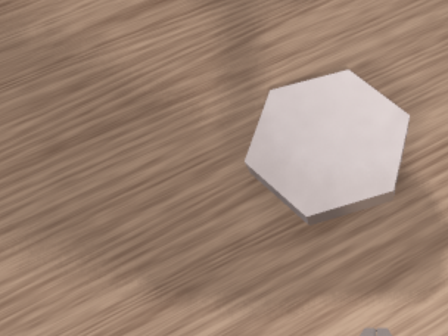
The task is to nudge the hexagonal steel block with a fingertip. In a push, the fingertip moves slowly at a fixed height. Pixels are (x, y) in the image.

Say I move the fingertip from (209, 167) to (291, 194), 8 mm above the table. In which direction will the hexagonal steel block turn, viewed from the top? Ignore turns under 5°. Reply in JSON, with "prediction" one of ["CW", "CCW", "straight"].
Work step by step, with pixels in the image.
In the image, it goes mostly right.
The center of mass is at (330, 143).
The push's line passes below the center of mass.
Pushing right, below the center of mass, turns it counterclockwise.
Answer: {"prediction": "CCW"}
